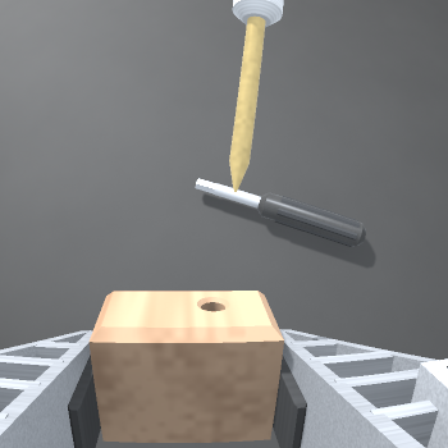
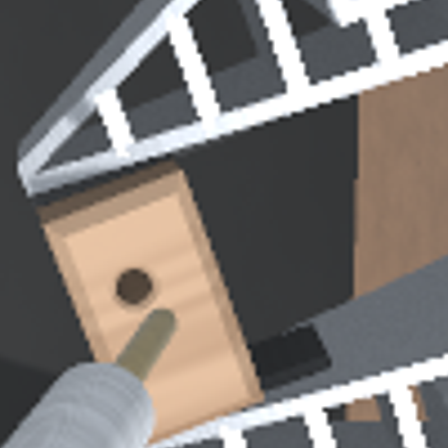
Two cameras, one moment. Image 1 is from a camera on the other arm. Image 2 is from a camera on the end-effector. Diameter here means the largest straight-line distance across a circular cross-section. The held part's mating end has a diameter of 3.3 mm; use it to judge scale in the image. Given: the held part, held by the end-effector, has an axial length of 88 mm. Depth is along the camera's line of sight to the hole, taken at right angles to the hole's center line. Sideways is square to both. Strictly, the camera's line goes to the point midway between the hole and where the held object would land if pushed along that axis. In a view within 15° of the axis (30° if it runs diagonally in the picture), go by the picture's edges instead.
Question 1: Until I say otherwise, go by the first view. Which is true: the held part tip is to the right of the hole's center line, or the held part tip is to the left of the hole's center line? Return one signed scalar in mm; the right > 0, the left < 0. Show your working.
Tip at (235, 192), hole at (213, 303)
Gap along the axis ≈ 20.5 mm
Pushed straight in, it lands at (231, 307)
Its miss has a component of 17.9 px to the right
Scale that way ≈ 5.65 px/mm
Offset = 17.9 / 5.65 = 3.2 mm
=> 3.2
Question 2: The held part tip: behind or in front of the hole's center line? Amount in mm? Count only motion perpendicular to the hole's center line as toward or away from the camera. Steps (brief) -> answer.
The first view: tip at (235, 192), hole at (213, 303)
The second view: tip at (169, 311), hole at (134, 288)
Let g be the gap along the axis, d the offset away from the first view's camera, and s the offset to the right in the first view
s ≈ 3.2 mm
In the first view it looks 17.8 mm out along the axis: 0.9 g + 0.44 d - 0.01 s = 17.8
In the second view it looks 2.0 mm across the axis (right is positive): -0.97 d + 0.23 s = 2.0
Solving: g = 20.5 mm, d = -1.3 mm
=> In front, 1.3 mm
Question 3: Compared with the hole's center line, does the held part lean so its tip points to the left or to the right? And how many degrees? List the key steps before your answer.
Tip at (235, 192)
30 mm back along its center line: (255, 28)
If it were straight, that would be at (237, 5)
The difference has a component of 21.1 px to the right
At about 6.0 px/mm, that's 21.1 / 6.0 = 3.5 mm
Its back end leans asin(3.5 / 30) = 7° that way, so its tip points to the left
=> Left, 7°
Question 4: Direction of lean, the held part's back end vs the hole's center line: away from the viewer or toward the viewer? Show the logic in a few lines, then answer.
If it were straight, the held part would be seen about 79° from end-on
It's seen about 98° from end-on
Its back end leans 98 - 79 = 19° away from the viewer, so its tip points toward the viewer
=> Away
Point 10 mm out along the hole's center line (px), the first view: (214, 251)
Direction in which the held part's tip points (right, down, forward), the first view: [-0.15, 0.99, -0.03]
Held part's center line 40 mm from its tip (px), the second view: (82, 440)
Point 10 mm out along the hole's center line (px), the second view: (148, 313)
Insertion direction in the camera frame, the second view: [-0.02, -0.18, 0.98]
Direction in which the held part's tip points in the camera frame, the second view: [0.31, -0.14, 0.94]
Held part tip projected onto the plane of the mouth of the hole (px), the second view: (139, 260)
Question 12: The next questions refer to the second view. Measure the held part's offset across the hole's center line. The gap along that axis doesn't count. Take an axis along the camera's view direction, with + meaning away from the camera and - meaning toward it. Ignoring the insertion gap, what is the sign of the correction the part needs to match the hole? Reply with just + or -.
+
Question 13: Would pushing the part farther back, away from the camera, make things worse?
No
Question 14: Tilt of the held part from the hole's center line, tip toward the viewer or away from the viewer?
Away
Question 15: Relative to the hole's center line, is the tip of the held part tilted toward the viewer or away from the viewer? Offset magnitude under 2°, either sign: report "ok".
Away
